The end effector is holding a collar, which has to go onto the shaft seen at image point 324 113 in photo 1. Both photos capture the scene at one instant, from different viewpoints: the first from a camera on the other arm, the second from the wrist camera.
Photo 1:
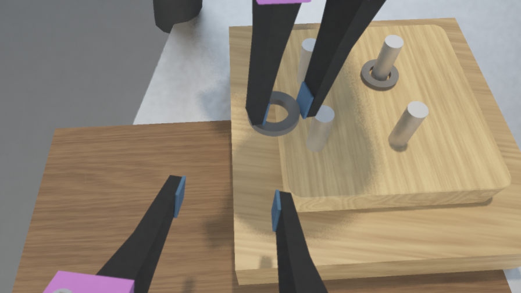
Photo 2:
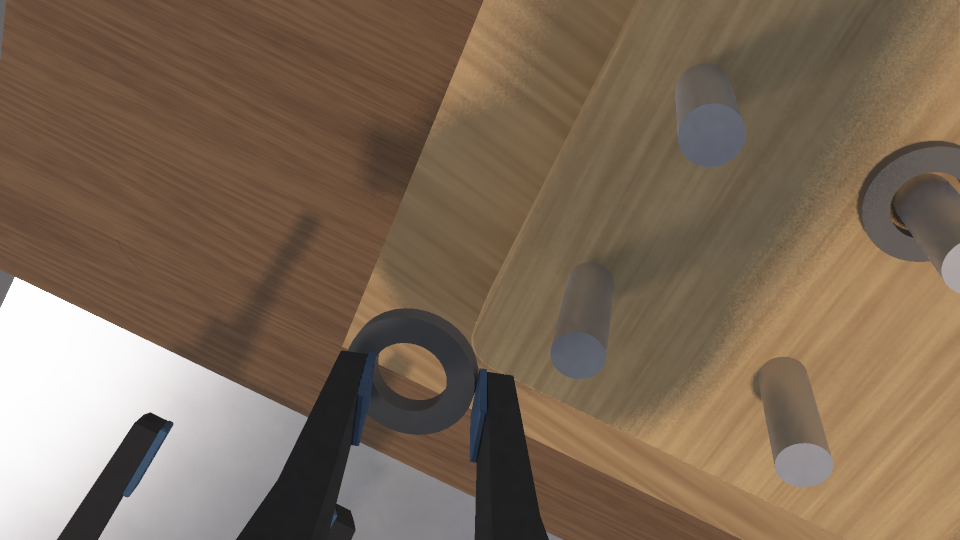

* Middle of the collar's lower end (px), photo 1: (273, 115)
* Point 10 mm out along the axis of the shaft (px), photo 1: (327, 102)
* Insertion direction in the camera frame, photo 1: [0.00, 0.50, 0.87]
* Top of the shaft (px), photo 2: (577, 355)
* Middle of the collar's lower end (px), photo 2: (414, 367)
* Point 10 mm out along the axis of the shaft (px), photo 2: (572, 383)
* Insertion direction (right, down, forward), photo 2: [0.20, -0.44, 0.88]
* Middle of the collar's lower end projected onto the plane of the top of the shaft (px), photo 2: (433, 330)
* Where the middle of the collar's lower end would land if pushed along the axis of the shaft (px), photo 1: (272, 131)

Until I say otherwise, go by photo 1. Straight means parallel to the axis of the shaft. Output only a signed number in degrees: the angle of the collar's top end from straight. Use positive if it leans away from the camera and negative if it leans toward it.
4

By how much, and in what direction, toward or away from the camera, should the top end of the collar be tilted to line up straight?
4° toward the camera

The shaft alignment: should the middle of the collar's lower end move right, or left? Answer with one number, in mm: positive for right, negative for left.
25

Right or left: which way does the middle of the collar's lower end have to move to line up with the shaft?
Right

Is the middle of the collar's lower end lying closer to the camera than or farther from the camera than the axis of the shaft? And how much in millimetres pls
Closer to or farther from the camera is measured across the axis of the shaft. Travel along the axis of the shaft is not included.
17 mm closer

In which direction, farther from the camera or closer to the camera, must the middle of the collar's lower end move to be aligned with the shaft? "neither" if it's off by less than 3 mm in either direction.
Farther

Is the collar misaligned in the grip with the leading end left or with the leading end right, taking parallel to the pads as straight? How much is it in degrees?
Hard to tell from this view: somewhere between 15° left and 15° right. A closer look or another angle would help.
